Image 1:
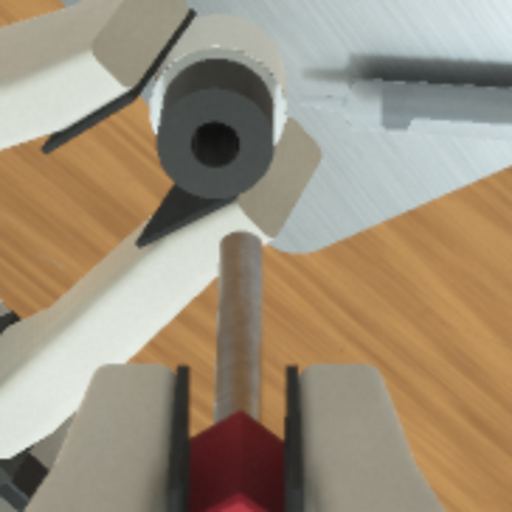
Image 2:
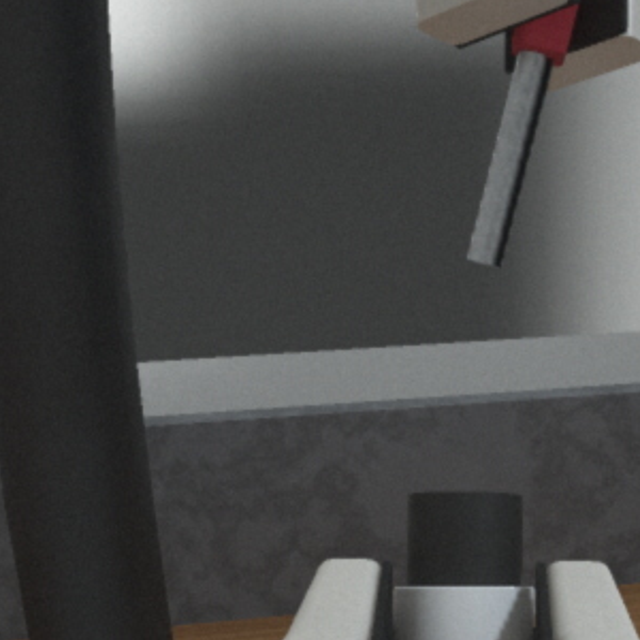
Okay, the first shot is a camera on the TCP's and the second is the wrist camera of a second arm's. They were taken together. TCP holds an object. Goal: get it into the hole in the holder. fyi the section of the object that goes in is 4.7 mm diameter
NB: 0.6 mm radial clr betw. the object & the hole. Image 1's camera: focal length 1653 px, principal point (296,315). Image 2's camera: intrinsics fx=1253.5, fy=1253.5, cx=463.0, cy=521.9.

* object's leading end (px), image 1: (241,246)
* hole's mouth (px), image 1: (215,144)
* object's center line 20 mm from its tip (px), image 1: (238,386)
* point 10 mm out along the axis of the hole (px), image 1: (212,175)
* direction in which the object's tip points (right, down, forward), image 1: [-0.01, -0.72, 0.69]
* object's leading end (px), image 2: (484,263)
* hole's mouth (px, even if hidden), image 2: (465,496)
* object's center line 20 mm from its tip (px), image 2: (523,109)
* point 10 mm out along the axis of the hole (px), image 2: (465,417)
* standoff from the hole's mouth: 30.6 mm
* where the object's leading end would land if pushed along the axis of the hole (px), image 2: (482,497)
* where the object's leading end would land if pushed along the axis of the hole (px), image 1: (244,142)
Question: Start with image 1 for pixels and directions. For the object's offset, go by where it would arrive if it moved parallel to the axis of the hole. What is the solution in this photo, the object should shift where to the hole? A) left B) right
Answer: A
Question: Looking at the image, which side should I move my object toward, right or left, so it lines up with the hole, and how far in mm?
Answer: Left, 3.6 mm
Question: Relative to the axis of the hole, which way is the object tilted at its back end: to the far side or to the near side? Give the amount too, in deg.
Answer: 19° to the far side
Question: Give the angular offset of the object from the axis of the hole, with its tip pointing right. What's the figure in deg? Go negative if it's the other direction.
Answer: -1
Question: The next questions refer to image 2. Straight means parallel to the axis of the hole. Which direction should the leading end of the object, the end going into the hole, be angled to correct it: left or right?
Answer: right
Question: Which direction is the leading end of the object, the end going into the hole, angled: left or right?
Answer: left
